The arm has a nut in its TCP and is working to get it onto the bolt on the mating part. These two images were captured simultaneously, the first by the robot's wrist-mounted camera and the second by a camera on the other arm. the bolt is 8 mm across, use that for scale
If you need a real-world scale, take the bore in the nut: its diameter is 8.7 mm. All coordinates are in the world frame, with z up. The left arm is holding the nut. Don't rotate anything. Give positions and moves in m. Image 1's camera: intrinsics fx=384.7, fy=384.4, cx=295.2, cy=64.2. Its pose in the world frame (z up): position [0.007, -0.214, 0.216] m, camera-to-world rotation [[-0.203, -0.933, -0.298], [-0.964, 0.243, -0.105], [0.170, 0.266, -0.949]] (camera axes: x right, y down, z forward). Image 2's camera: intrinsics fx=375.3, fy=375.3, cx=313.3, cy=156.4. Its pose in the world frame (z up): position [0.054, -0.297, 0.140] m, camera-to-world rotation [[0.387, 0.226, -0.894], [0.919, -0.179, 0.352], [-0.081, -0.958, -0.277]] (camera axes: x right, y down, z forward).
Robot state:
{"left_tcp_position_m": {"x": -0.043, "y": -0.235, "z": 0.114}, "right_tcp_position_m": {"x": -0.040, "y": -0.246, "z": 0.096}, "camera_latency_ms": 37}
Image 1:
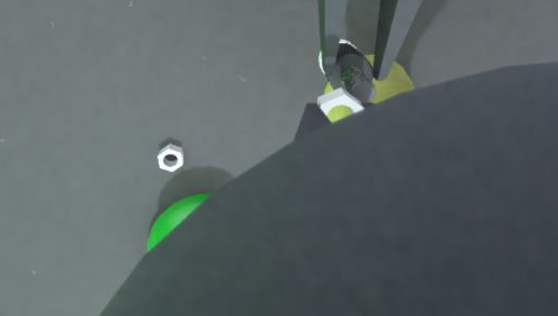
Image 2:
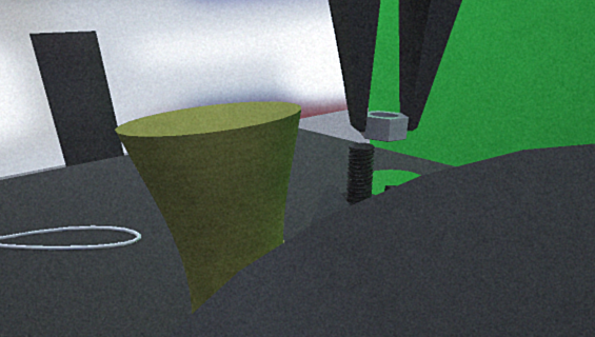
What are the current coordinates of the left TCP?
{"x": -0.043, "y": -0.235, "z": 0.114}
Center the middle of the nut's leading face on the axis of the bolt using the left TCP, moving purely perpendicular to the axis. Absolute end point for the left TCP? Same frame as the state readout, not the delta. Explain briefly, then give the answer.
Now at {"x": -0.043, "y": -0.235, "z": 0.114}
Move by {"x": 0.003, "y": -0.009, "z": 0.001}
x: -0.043 + 0.003 = -0.040
y: -0.235 - 0.009 = -0.244
z: 0.114 + 0.001 = 0.115
Answer: {"x": -0.040, "y": -0.244, "z": 0.115}
